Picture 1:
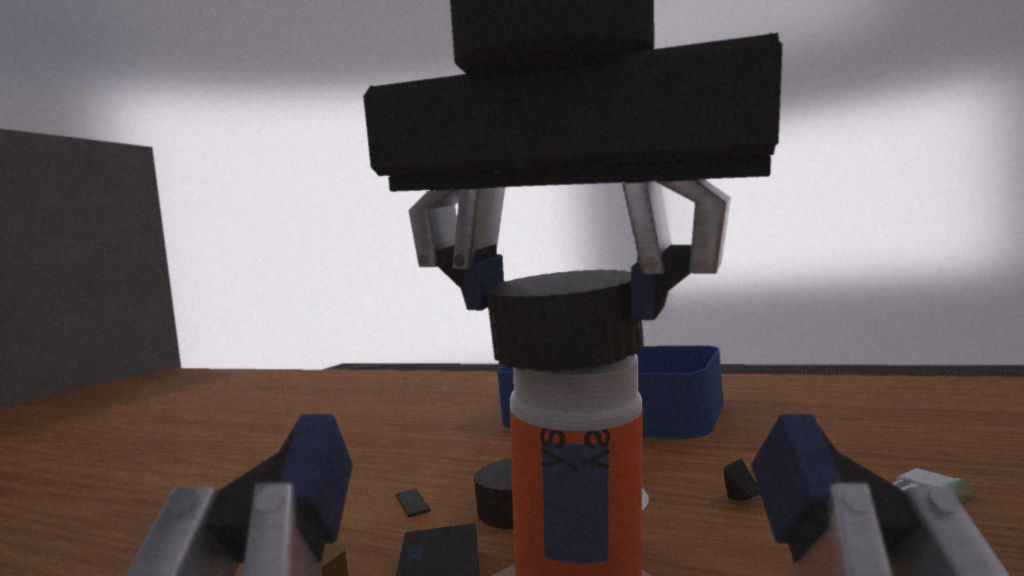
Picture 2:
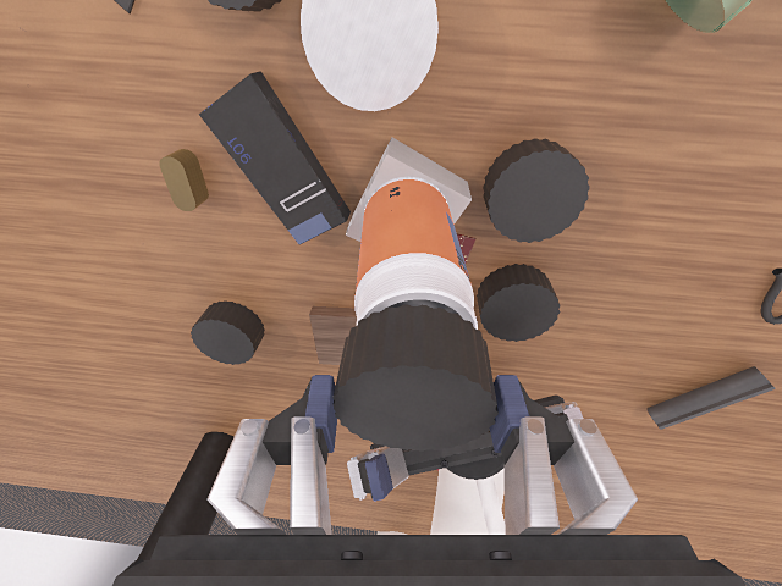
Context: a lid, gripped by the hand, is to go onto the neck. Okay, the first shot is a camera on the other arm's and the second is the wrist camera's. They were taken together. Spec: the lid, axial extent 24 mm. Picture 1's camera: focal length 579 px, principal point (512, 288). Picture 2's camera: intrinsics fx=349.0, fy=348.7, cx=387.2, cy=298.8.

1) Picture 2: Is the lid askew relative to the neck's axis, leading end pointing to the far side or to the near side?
near side
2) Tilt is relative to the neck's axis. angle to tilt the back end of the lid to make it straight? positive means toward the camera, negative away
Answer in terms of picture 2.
+1.7°
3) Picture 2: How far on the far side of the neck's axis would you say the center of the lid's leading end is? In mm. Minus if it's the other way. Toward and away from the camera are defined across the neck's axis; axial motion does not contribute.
6
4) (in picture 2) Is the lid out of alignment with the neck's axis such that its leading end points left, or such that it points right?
right
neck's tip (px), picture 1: (574, 353)
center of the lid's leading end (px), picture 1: (567, 348)
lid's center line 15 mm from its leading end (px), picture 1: (563, 307)
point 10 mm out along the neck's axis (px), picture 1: (574, 327)
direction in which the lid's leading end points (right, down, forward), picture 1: [0.11, 0.98, 0.15]
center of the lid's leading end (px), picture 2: (414, 355)
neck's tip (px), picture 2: (416, 337)
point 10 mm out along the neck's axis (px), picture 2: (418, 358)
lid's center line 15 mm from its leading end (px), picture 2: (413, 390)
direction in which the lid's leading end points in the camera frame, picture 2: [0.08, -0.68, 0.73]
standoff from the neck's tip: 4 mm
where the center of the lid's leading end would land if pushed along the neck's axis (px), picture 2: (414, 348)
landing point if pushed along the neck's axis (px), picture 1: (567, 358)
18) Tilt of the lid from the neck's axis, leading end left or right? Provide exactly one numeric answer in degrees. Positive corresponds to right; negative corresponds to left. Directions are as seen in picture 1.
4.8
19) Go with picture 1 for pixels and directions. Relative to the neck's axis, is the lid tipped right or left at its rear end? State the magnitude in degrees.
4.8 degrees left
